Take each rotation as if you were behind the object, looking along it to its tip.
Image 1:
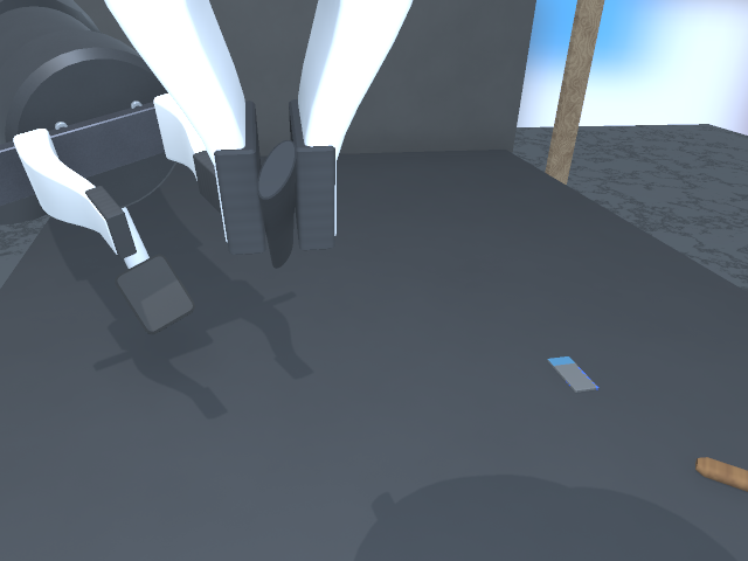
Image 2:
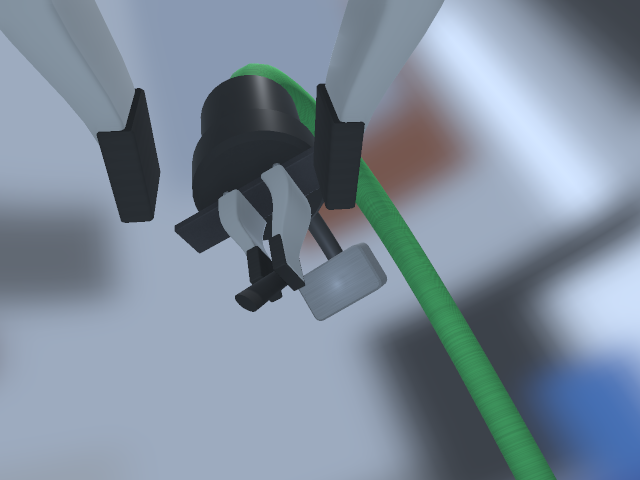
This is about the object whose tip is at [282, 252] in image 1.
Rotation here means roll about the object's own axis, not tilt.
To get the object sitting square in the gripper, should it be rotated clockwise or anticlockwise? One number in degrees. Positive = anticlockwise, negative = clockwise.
29

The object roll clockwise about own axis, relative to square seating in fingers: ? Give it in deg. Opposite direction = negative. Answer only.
29
